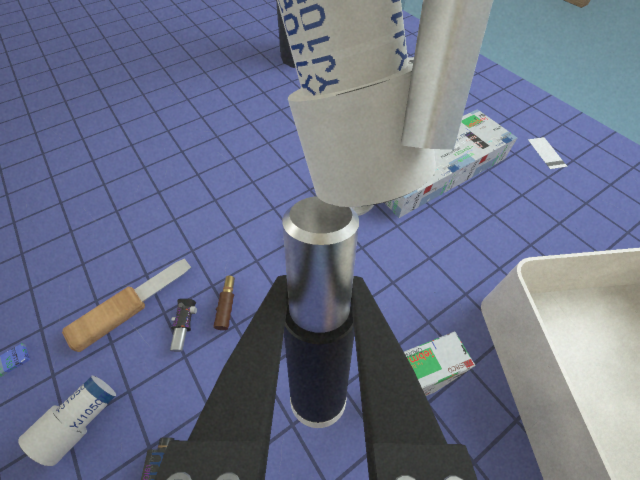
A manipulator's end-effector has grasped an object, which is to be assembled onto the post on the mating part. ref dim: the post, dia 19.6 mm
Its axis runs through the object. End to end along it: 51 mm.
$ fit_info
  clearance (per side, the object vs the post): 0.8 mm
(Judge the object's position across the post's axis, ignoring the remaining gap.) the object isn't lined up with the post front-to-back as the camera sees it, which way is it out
back, away from the camera
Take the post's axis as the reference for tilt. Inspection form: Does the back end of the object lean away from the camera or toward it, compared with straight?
The back end leans 7° away from the camera.
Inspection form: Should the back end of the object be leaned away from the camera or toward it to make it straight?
The back end should be leaned 7° toward the camera.
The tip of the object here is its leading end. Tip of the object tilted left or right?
Right
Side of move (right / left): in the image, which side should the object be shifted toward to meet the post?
Left
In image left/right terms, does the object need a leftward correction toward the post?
Yes
